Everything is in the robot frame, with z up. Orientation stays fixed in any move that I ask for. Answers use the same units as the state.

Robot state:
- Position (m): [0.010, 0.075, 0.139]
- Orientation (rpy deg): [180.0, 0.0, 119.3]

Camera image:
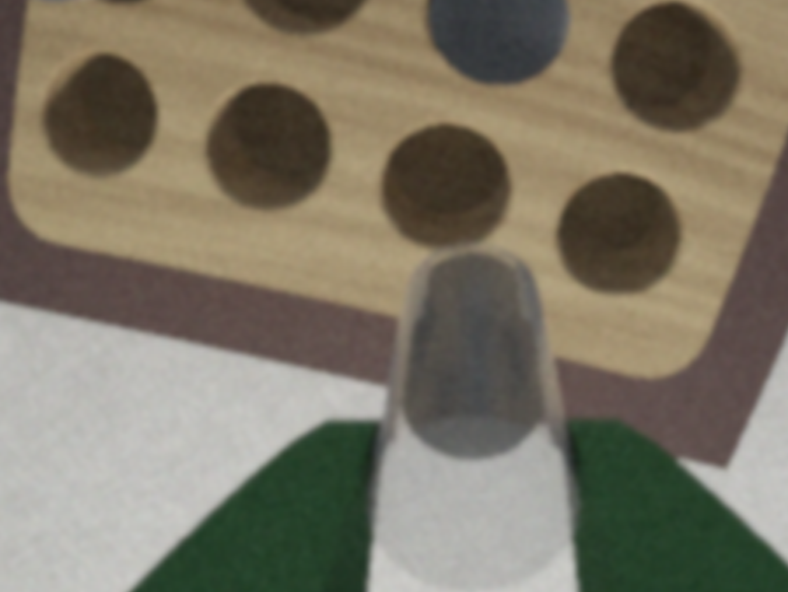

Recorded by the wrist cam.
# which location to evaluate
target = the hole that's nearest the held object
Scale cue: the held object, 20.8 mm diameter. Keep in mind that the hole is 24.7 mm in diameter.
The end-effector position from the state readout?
[0.010, 0.075, 0.139]
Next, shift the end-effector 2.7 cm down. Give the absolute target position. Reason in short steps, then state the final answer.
Now at [0.010, 0.075, 0.139]
Move by [0.000, 0.000, -0.027]
x: 0.010 + 0.000 = 0.010
y: 0.075 + 0.000 = 0.075
z: 0.139 - 0.027 = 0.112
Answer: [0.010, 0.075, 0.112]
